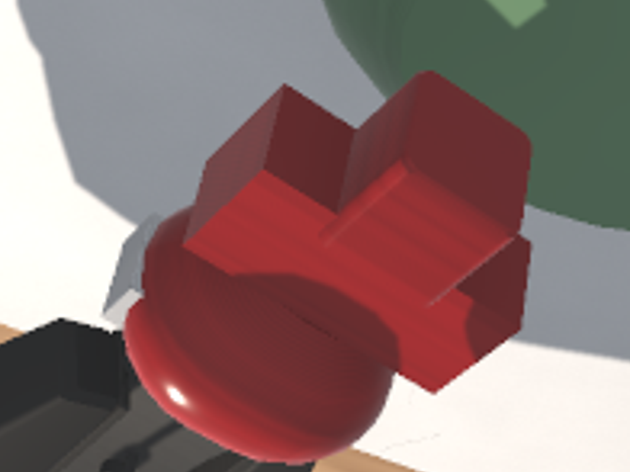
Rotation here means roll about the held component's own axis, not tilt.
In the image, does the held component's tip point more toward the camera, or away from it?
toward

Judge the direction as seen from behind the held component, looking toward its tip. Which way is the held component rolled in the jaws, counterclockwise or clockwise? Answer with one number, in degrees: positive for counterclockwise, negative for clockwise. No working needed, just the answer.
+17

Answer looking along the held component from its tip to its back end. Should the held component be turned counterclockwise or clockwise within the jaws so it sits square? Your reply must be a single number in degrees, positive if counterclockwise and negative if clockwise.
+17

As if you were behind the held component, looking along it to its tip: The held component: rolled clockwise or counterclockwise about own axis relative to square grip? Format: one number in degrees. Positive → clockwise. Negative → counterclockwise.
-17
